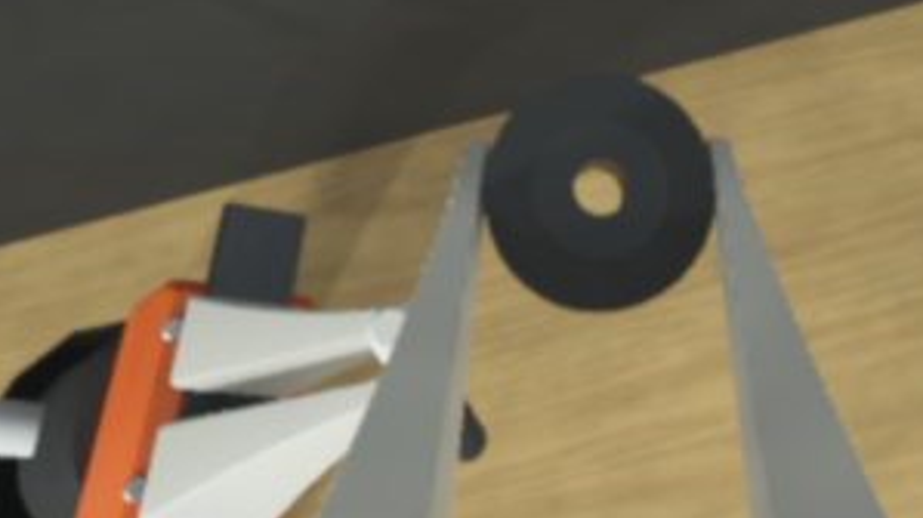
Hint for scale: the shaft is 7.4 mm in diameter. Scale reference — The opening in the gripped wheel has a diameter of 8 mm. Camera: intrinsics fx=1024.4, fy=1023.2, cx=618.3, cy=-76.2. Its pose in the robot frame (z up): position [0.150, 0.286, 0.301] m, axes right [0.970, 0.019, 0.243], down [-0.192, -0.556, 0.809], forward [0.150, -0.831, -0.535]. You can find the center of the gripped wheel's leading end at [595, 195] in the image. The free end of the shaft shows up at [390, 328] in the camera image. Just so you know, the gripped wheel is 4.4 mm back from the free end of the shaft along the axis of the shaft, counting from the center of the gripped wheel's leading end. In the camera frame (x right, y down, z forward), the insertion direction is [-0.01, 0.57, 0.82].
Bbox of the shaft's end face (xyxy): [372, 309, 408, 346]
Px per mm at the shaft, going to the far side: 6.7
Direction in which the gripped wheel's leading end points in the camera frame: [-0.10, 0.37, 0.92]
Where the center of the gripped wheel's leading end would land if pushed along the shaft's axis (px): [595, 205]
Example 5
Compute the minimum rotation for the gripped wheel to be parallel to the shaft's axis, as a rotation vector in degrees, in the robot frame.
[-14, 0, 2]
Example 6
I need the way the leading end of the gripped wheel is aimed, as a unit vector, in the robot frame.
[-0.03, -0.98, -0.22]
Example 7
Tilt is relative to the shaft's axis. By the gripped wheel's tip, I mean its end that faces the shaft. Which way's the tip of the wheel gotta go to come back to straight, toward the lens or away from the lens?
Toward
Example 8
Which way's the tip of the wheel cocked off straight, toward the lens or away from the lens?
Away
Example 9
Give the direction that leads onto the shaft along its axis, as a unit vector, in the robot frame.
[0.00, -1.00, 0.02]
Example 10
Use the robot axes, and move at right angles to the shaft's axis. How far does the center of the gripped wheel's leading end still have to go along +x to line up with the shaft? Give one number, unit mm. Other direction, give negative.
-34.4
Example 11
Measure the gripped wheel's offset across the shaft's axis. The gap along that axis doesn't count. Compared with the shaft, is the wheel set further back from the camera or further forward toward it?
Further back
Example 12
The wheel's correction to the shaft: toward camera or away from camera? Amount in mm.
Toward camera, 7.9 mm.
